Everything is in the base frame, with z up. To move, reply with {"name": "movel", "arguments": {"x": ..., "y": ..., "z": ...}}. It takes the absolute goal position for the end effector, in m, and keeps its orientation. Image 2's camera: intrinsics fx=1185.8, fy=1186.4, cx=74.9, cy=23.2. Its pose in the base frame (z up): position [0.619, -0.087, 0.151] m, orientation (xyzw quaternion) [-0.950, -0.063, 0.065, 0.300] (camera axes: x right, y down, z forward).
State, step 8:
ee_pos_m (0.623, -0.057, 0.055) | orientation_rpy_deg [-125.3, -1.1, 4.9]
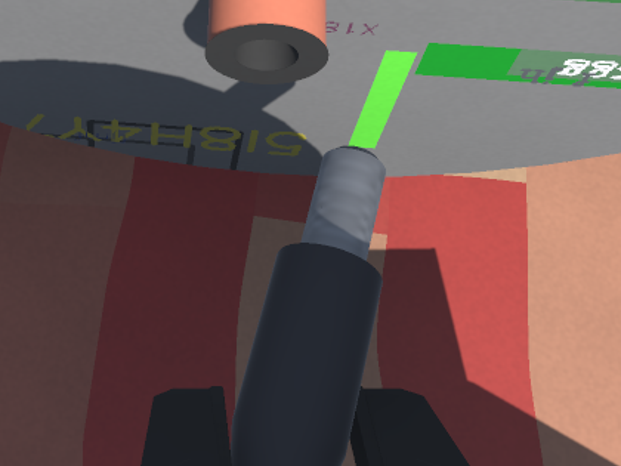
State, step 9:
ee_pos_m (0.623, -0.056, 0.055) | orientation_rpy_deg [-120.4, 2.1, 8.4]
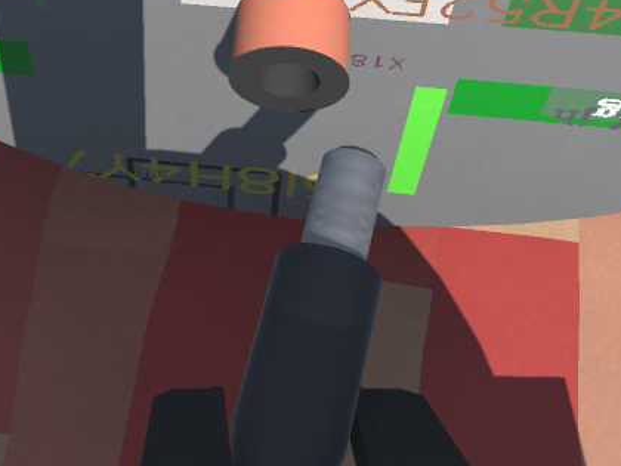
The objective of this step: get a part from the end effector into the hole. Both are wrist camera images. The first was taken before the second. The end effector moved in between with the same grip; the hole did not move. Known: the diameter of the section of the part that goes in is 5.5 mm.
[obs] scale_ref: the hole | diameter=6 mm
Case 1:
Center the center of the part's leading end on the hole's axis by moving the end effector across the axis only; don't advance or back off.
{"name": "movel", "arguments": {"x": 0.617, "y": -0.056, "z": 0.051}}
